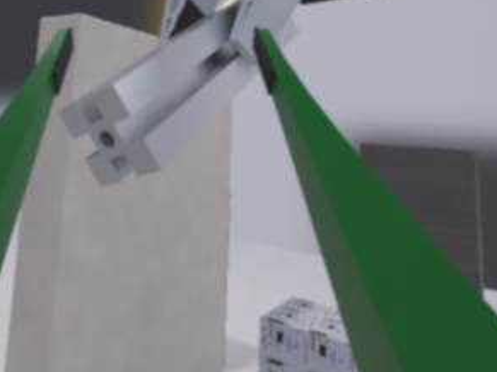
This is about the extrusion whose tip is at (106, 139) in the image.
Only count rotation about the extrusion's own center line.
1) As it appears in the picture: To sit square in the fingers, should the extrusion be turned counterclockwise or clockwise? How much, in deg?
13° clockwise

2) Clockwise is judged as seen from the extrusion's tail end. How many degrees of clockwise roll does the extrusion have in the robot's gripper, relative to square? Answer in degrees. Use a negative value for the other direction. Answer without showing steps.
+13
